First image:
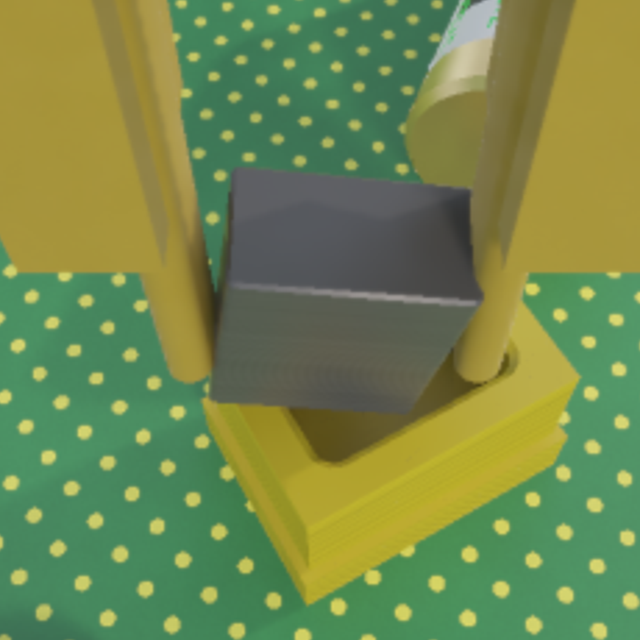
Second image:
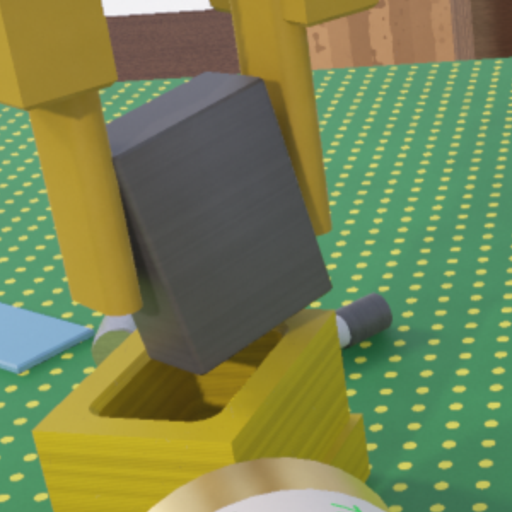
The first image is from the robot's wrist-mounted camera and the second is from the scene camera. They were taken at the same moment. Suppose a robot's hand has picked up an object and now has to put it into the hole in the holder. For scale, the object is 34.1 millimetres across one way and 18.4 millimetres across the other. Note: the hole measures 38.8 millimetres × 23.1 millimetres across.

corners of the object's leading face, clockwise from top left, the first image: (216, 305), (404, 319), (407, 412), (211, 400)
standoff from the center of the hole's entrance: 3.3 mm
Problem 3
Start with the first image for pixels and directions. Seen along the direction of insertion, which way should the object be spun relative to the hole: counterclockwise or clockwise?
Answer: It should be spun counterclockwise.
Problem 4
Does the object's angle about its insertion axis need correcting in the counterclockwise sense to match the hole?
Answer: Yes.
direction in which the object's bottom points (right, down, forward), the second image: [0.24, 0.81, 0.54]
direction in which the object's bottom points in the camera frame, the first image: [-0.16, 0.43, 0.89]
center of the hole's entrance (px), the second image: (193, 366)
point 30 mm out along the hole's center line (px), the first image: (399, 269)
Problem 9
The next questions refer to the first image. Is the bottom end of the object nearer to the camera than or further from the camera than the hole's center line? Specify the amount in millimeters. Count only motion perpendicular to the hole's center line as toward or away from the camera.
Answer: nearer, 1.9 mm
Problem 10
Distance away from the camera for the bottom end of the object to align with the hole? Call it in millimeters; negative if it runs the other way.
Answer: 1.9
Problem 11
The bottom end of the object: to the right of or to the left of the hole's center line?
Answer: left
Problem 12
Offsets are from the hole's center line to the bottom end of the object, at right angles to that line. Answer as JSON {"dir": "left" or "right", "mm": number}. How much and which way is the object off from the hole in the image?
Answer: {"dir": "left", "mm": 13.4}
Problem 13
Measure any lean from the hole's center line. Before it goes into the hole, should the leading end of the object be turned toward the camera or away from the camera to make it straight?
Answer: toward
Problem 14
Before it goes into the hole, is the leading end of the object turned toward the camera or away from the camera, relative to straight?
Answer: away
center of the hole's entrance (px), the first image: (389, 360)
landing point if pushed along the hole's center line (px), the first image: (311, 367)
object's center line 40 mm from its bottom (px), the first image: (352, 246)
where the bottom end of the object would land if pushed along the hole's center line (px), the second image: (245, 339)
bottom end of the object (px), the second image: (242, 323)
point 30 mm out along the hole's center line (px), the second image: (163, 215)
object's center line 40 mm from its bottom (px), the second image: (169, 131)
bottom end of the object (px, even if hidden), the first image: (311, 358)
